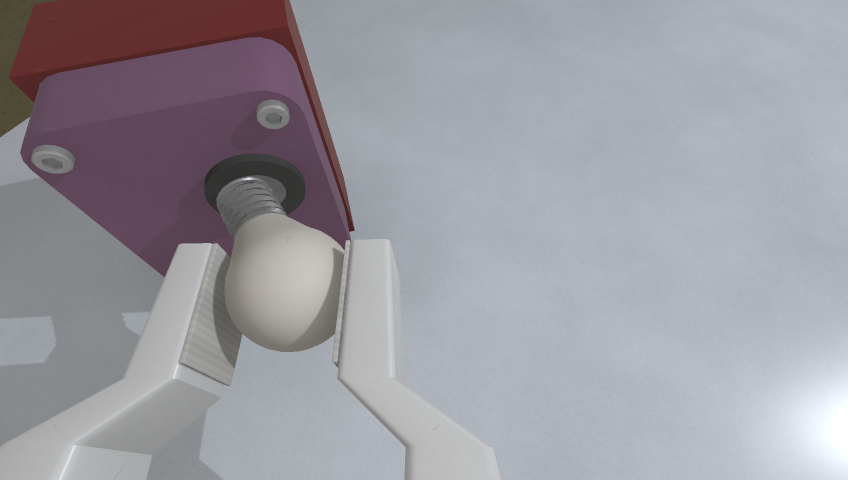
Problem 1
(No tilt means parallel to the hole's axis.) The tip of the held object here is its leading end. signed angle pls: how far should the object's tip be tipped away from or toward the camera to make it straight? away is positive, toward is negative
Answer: -7°

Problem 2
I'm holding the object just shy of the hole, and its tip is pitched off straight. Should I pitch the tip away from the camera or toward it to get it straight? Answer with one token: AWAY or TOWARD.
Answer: TOWARD

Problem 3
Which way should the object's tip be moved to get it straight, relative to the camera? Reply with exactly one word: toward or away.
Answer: toward

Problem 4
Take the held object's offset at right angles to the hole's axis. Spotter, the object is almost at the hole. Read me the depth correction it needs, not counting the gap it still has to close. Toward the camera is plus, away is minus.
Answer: -1.6 mm

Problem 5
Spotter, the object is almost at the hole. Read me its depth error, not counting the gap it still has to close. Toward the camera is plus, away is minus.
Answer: +1.6 mm

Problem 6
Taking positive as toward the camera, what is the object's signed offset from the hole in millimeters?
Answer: +1.6 mm

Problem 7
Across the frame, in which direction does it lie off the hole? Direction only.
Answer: left

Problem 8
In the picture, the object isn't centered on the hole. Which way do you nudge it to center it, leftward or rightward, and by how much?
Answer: Rightward, 2.8 mm

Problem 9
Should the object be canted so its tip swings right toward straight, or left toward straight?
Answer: Right
